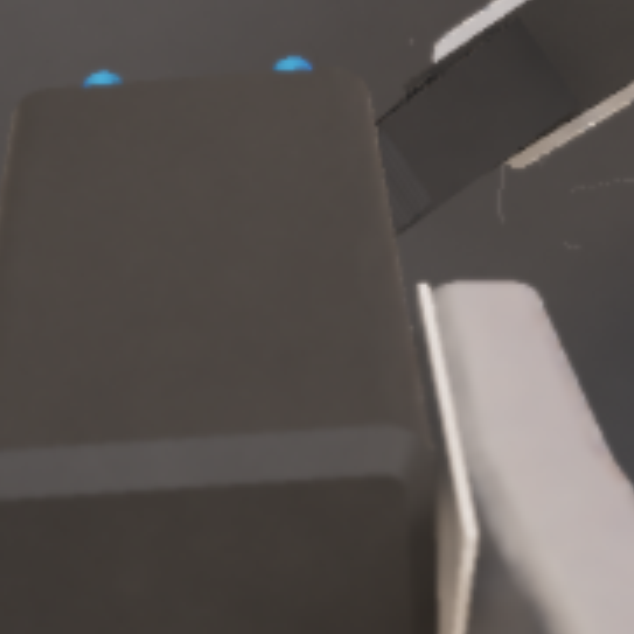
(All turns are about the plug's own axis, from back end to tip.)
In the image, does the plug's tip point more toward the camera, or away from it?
Away
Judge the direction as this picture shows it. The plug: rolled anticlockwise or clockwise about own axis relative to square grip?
Anticlockwise
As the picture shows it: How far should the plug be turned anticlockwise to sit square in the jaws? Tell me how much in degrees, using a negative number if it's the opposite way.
-5
